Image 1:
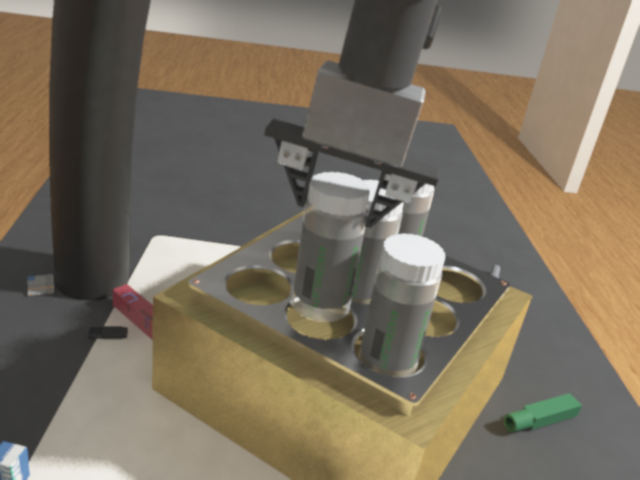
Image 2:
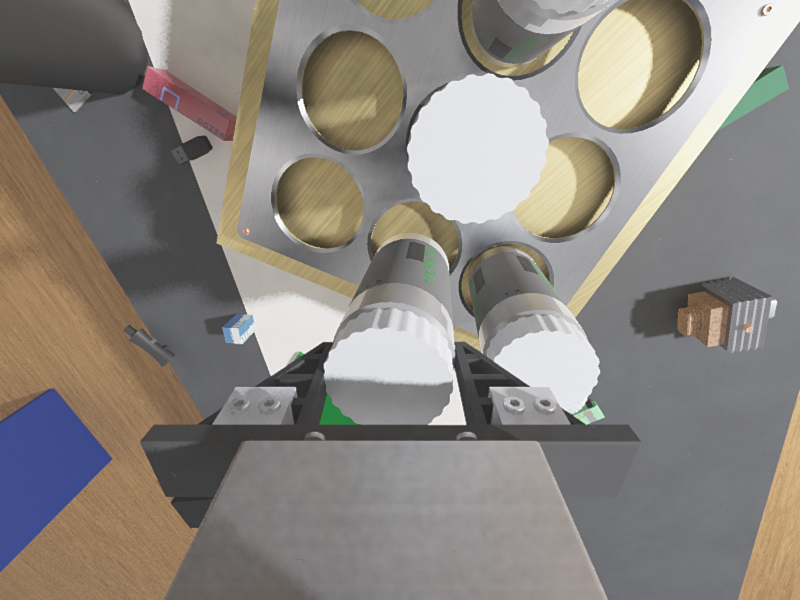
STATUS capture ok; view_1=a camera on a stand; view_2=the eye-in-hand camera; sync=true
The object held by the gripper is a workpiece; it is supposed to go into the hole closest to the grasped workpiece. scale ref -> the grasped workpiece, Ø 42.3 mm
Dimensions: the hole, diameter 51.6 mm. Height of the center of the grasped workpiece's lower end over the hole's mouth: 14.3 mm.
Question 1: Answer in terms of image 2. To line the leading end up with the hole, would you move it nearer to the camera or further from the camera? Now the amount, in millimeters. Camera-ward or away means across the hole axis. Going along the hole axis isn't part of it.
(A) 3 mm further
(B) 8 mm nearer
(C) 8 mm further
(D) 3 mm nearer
B
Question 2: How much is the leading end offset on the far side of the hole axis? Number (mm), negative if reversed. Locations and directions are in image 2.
8
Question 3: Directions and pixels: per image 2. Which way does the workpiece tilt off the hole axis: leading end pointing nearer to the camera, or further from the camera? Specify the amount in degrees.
0 degrees
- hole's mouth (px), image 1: (321, 315)
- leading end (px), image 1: (320, 306)
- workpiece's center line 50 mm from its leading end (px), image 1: (329, 247)
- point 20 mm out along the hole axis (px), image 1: (324, 294)
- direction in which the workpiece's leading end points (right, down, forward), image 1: [-0.13, 0.86, 0.49]
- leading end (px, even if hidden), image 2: (410, 269)
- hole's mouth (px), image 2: (414, 247)
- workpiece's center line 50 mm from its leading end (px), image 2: (402, 310)
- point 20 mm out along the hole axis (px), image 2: (411, 258)
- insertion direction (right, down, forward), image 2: [0.10, -0.44, 0.89]
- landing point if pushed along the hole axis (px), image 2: (412, 260)
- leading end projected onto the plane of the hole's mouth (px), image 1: (317, 321)
